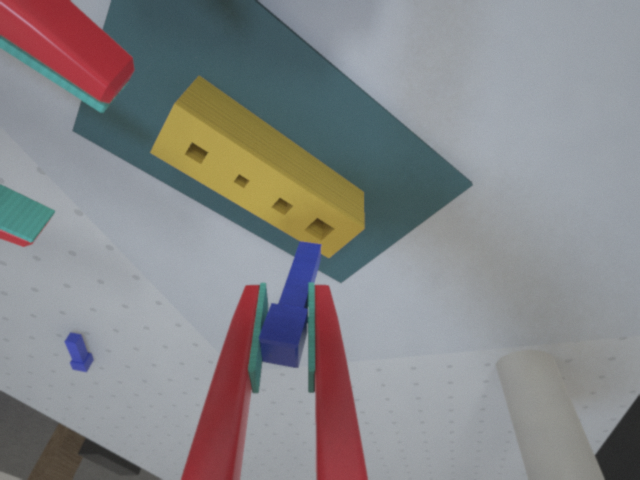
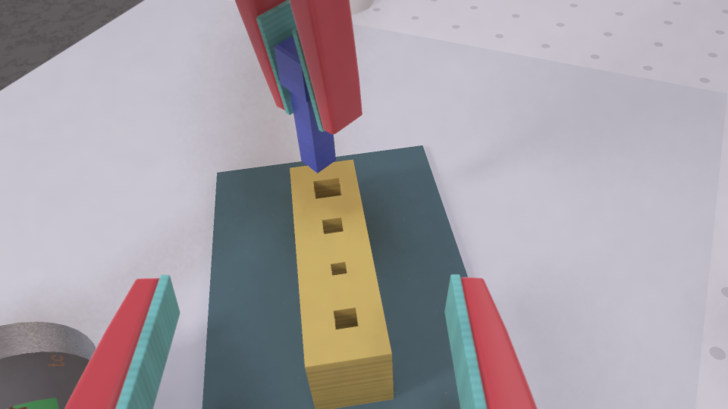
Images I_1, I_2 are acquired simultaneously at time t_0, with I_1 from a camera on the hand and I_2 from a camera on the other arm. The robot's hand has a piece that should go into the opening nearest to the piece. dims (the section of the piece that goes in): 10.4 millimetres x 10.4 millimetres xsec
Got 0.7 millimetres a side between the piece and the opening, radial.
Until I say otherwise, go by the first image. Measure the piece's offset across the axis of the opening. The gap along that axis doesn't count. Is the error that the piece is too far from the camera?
No
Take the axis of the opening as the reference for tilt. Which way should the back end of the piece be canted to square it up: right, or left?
It should be canted right.
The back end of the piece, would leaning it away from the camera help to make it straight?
Yes
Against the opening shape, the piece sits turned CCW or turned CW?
CCW
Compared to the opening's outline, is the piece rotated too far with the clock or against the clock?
against
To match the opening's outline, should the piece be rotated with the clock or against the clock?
with
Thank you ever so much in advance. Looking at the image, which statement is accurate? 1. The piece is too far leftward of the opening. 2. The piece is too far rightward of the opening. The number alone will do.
1
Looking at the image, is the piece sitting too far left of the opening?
Yes
